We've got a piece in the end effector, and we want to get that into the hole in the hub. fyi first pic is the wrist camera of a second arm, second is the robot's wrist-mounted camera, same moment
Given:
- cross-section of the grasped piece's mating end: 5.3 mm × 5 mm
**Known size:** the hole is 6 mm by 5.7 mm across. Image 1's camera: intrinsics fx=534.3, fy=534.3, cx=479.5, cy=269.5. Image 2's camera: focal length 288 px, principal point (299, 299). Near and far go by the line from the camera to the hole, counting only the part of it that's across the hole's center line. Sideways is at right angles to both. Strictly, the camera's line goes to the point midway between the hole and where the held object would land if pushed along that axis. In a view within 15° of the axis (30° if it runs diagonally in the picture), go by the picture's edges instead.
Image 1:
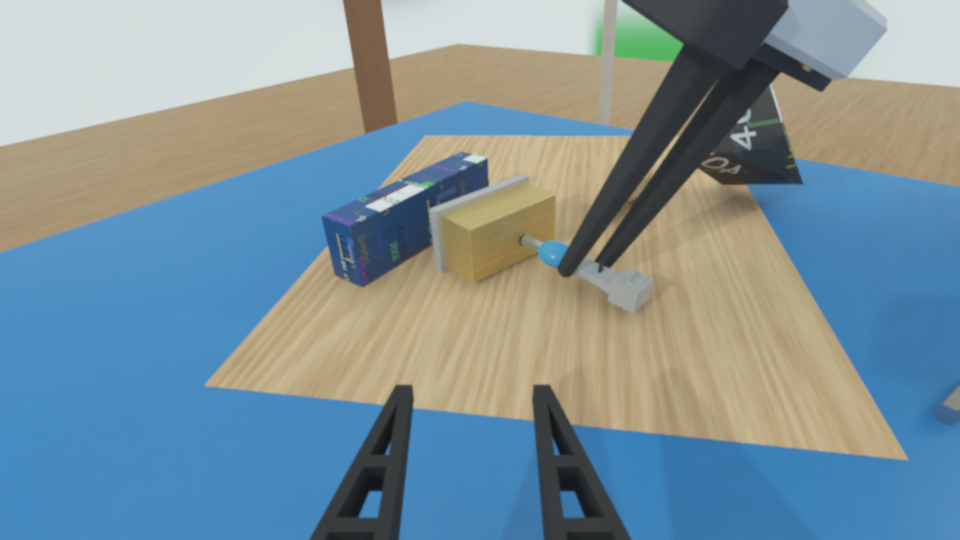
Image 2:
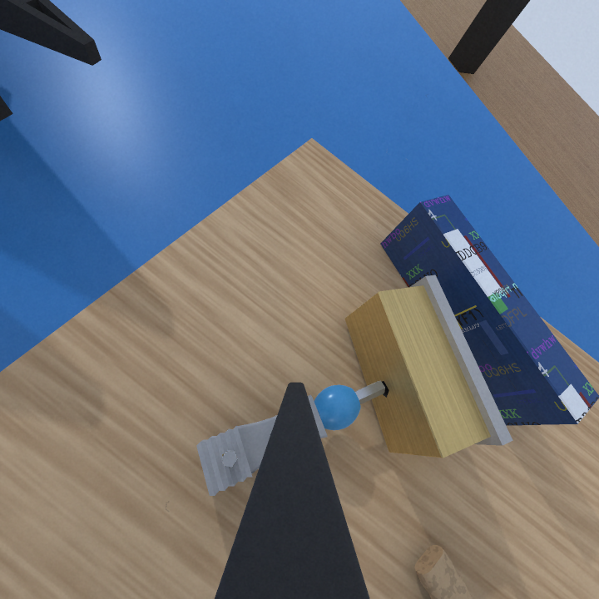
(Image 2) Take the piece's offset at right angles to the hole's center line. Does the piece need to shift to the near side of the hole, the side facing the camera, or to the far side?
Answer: far
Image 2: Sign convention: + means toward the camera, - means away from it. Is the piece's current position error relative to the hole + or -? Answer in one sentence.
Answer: The error is +.
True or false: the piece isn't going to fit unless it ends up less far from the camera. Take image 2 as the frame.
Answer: False
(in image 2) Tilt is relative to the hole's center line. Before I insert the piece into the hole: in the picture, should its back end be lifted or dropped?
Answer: Lifted
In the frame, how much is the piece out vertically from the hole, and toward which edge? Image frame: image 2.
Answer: 1.1 mm, toward the top edge
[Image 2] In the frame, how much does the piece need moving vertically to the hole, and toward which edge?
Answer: 1.1 mm, toward the bottom edge
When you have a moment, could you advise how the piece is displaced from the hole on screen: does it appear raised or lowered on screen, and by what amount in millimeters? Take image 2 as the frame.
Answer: Raised, 1.1 mm
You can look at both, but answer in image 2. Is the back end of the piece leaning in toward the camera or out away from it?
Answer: away
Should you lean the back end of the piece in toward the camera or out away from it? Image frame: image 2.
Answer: toward
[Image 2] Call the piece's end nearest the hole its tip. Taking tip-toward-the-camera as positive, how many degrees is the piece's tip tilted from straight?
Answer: 6 degrees
